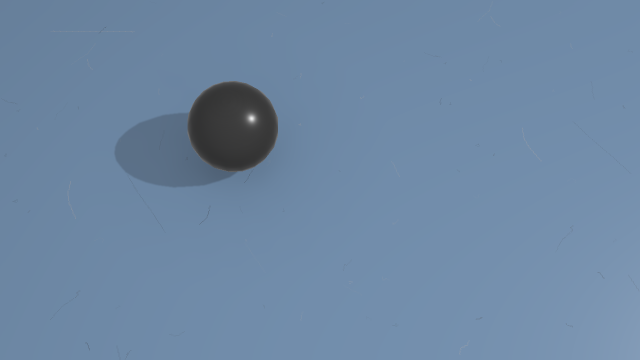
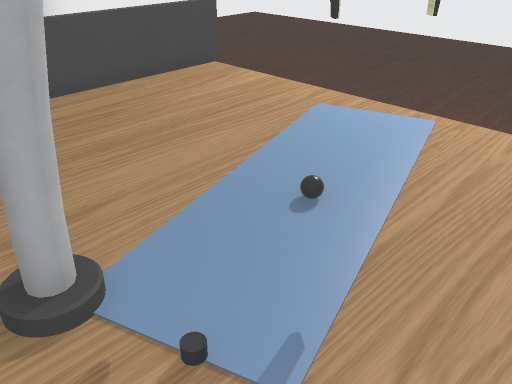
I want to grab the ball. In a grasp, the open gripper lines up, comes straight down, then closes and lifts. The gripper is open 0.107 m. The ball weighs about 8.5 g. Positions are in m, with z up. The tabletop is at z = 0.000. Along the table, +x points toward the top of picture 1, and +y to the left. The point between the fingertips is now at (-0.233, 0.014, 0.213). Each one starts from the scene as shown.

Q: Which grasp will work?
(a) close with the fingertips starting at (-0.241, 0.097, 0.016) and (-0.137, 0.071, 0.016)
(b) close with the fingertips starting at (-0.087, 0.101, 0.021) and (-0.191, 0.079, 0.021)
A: (a)
